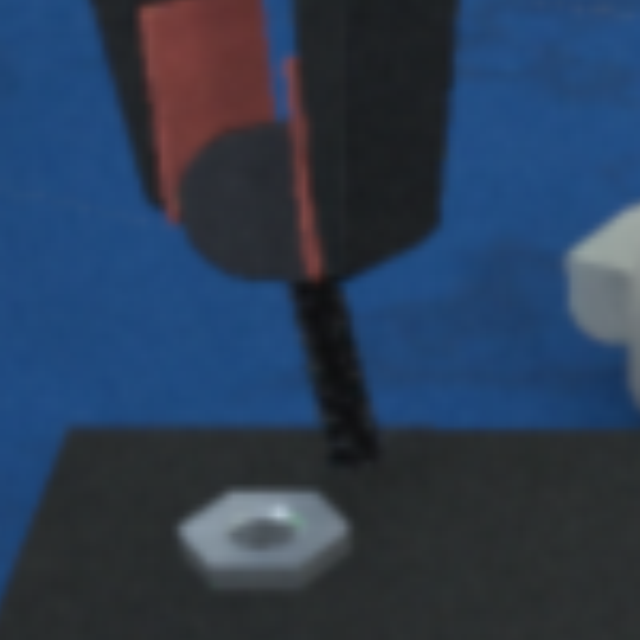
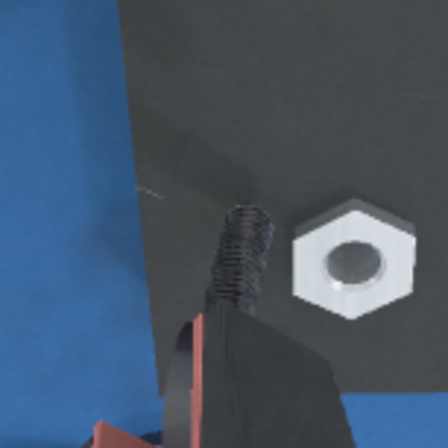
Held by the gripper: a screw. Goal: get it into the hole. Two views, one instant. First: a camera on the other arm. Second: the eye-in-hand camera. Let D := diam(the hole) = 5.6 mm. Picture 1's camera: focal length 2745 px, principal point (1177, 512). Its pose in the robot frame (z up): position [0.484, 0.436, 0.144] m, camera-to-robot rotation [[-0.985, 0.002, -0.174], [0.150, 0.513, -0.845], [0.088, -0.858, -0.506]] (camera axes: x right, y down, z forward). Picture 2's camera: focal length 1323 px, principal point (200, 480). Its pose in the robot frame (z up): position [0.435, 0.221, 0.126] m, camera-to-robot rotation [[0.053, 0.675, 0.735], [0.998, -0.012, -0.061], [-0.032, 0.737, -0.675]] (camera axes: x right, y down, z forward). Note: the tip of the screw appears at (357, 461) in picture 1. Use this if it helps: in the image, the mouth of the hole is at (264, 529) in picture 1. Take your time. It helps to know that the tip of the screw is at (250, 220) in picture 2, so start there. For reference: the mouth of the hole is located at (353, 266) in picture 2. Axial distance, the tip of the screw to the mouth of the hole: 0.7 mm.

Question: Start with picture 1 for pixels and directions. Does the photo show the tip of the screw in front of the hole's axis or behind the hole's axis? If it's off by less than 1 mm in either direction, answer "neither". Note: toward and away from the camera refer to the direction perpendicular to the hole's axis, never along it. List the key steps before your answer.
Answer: Picture 1: leading end at (357, 461), hole at (264, 529)
Picture 2: leading end at (250, 220), hole at (353, 266)
Let g be the gap along the axis, d the offset away from picture 1's camera, and s the offset to the right in picture 1
s ≈ 8.1 mm
In picture 1 it looks 5.3 mm out along the axis: 0.86 g + 0.51 d - 0.01 s = 5.3
In picture 2 it looks -9.7 mm across the axis (right is positive): -1.0 d - 0.06 s = -9.7
Solving: g = 0.8 mm, d = 9.2 mm
Answer: Behind

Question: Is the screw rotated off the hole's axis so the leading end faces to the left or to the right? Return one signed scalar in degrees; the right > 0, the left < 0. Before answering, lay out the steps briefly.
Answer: Leading end at (357, 461)
30 mm back along its center line: (277, 130)
If it were straight, that would be at (334, 147)
The difference has a component of 55.4 px to the left
At about 12.51 px/mm, that's 55.4 / 12.51 = 4.4 mm
Its rear end leans asin(4.4 / 30) = 8° that way, so its leading end points to the right
Answer: 8

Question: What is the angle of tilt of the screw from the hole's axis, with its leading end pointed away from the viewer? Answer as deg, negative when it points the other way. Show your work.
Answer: If it were straight, the screw would be seen about 60° from end-on
It's seen about 73° from end-on
Its rear end leans 73 - 60 = 13° away from the viewer, so its leading end points toward the viewer
Answer: -13

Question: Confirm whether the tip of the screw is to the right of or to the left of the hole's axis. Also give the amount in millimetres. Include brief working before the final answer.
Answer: Leading end at (357, 461), hole at (264, 529)
Gap along the axis ≈ 0.7 mm
Pushed straight in, it lands at (358, 468)
Its miss has a component of 98.4 px to the right
Scale that way ≈ 12.08 px/mm
Offset = 98.4 / 12.08 = 8.1 mm
Answer: Right, 8.1 mm
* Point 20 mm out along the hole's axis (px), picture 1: (244, 318)
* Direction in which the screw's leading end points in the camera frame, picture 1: [0.12, 0.92, 0.36]
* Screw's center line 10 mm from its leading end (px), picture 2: (230, 297)
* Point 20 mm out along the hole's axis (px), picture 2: (363, 403)
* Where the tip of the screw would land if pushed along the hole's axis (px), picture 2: (250, 215)

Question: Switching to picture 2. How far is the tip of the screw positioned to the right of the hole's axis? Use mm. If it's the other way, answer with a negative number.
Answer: -10.1
